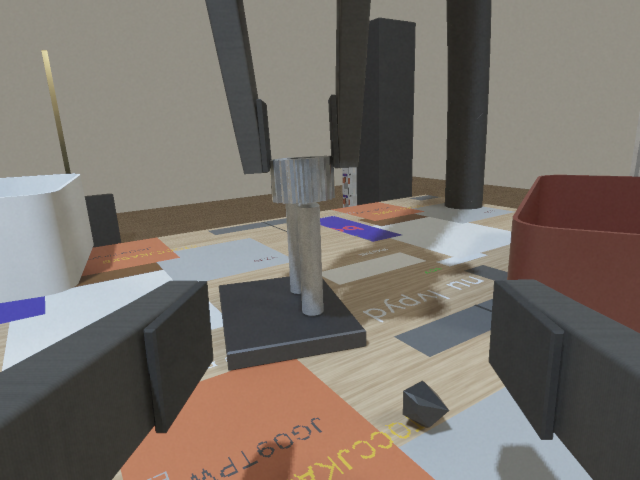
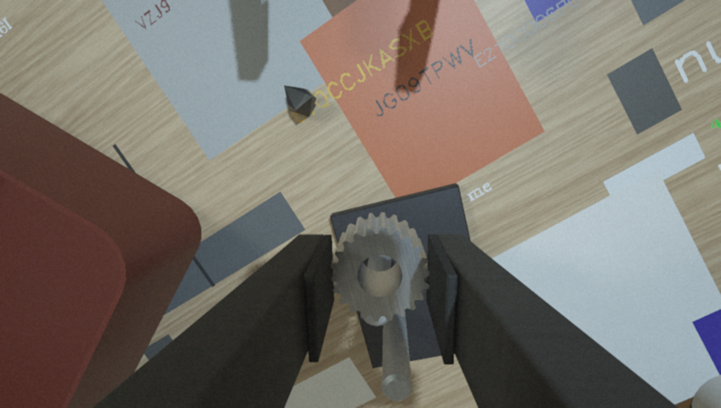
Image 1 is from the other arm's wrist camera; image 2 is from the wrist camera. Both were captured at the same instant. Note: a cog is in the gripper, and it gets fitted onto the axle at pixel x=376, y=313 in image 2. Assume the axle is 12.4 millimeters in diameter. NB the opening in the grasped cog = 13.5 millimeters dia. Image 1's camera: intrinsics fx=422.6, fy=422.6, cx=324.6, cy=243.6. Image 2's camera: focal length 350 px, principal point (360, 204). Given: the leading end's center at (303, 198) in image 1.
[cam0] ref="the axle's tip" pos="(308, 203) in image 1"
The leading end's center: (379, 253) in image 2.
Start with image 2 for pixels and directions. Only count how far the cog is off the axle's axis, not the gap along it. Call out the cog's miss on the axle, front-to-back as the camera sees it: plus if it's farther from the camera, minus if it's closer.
-26.3 mm
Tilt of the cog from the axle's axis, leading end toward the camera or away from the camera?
Toward
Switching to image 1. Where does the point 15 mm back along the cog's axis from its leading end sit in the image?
(301, 167)
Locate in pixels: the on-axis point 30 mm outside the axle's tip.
(305, 146)
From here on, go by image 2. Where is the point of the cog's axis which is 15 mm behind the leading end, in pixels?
(379, 270)
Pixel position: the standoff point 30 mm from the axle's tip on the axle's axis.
(372, 361)
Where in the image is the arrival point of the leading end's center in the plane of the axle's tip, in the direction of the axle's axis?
(380, 247)
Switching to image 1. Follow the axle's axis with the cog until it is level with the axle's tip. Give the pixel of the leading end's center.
(304, 212)
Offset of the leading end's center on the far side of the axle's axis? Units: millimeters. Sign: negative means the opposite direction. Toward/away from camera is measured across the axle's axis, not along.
-26.3
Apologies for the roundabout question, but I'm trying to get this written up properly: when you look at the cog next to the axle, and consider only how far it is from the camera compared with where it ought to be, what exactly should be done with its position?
Move it farther from the camera
